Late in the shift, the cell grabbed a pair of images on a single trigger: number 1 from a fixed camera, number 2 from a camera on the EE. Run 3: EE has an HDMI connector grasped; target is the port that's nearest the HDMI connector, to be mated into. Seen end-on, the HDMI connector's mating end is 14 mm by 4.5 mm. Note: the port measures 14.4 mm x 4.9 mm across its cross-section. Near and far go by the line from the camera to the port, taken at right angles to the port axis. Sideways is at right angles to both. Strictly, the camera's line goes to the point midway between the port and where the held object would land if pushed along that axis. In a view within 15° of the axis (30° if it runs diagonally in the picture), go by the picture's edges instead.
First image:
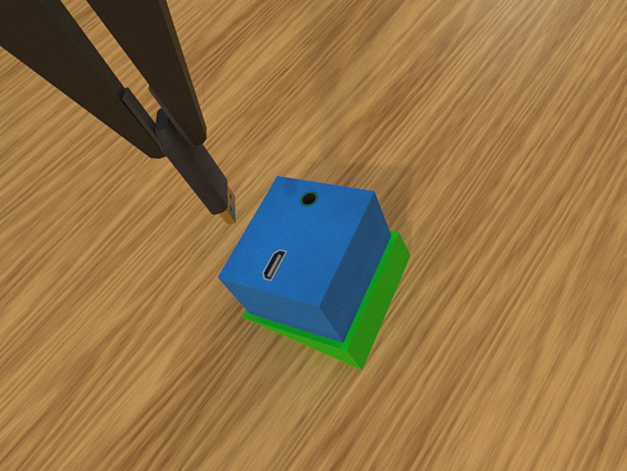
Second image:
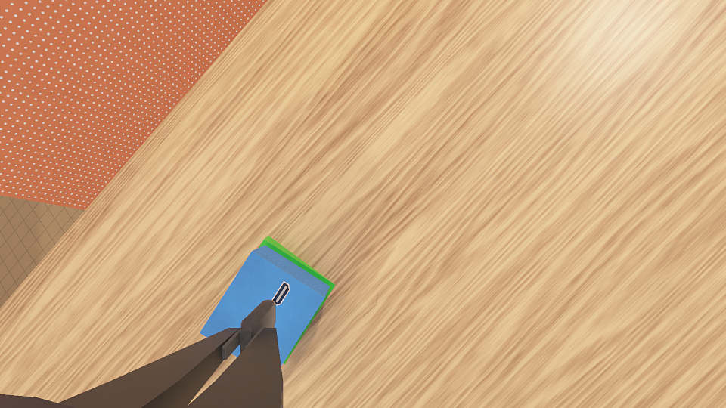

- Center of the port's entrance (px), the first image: (273, 264)
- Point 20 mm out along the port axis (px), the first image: (255, 238)
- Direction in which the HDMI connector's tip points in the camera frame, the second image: [0.00, 0.00, 1.00]
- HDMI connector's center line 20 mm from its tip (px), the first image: (205, 177)
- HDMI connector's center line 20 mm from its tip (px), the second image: (262, 323)

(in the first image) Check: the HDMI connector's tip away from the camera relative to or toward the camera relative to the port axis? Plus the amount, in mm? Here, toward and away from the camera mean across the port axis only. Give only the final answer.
2.3 mm away

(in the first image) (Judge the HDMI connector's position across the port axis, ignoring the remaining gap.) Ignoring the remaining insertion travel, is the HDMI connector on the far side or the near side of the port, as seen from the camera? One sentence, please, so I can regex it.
It is on the far side.
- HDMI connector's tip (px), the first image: (230, 211)
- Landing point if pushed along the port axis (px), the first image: (267, 263)
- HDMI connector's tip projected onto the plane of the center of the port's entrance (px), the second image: (285, 296)
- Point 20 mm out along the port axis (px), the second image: (274, 302)

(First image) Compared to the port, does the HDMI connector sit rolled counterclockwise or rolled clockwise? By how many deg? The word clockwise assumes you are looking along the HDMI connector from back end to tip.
32.6 degrees counterclockwise
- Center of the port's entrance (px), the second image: (281, 294)
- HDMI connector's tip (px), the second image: (271, 313)

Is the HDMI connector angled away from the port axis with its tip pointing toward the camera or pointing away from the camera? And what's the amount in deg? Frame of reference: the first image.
0.3 degrees away

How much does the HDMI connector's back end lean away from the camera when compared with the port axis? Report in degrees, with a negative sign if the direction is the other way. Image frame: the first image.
-0.3
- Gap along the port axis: 37.8 mm

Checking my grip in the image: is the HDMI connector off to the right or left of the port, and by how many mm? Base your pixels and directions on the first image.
Left, 1.7 mm

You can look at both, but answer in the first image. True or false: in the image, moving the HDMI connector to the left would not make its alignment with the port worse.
False
